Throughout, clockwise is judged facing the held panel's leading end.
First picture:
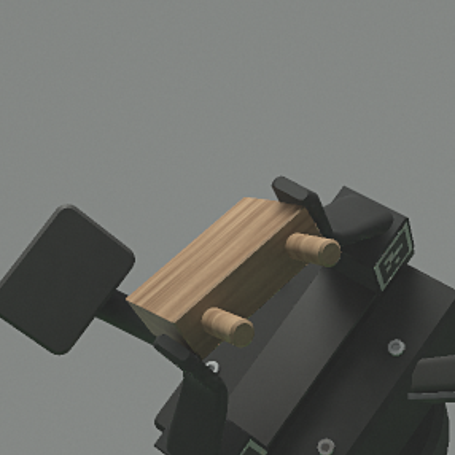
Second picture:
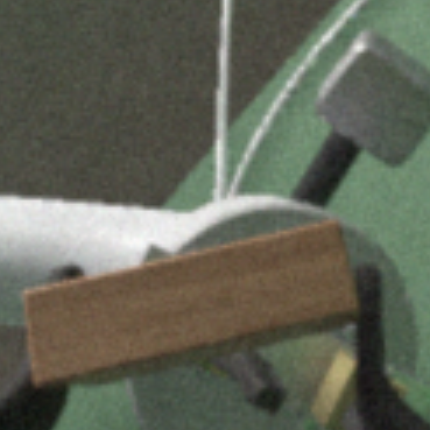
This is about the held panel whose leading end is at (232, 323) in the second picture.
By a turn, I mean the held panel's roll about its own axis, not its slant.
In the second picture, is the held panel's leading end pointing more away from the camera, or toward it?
Away
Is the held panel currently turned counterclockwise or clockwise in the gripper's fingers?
Clockwise
